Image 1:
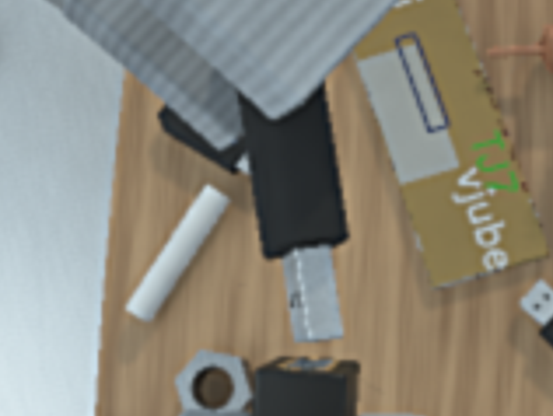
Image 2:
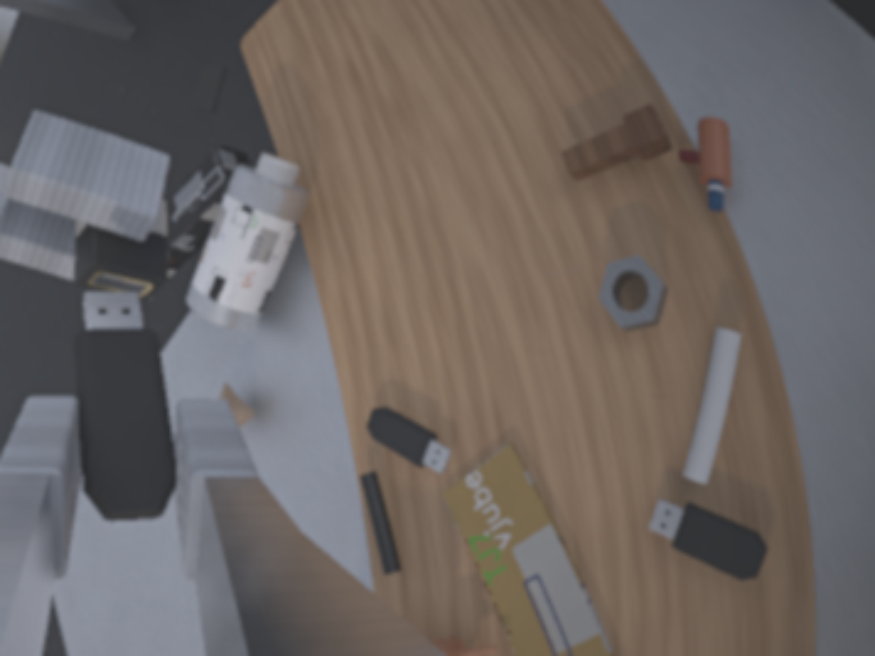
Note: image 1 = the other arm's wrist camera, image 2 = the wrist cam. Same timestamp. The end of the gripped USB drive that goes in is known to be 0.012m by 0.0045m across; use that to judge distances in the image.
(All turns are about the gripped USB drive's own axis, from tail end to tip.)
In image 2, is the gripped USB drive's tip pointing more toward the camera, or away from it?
away
